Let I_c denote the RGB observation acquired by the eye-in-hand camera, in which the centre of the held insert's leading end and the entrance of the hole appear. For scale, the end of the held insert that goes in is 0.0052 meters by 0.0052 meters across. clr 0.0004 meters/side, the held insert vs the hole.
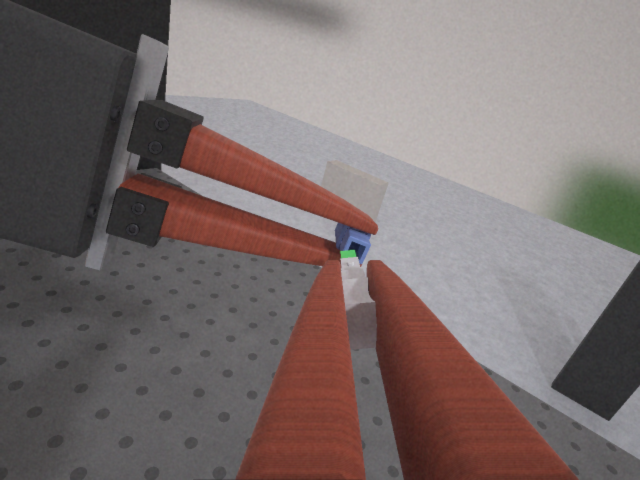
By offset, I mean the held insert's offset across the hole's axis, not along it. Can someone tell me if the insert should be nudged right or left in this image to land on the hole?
It should be nudged right.
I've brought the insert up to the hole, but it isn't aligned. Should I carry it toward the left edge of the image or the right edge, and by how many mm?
The right edge, 3.4 mm
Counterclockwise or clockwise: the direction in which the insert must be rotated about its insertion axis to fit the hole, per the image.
clockwise
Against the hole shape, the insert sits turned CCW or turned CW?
CCW
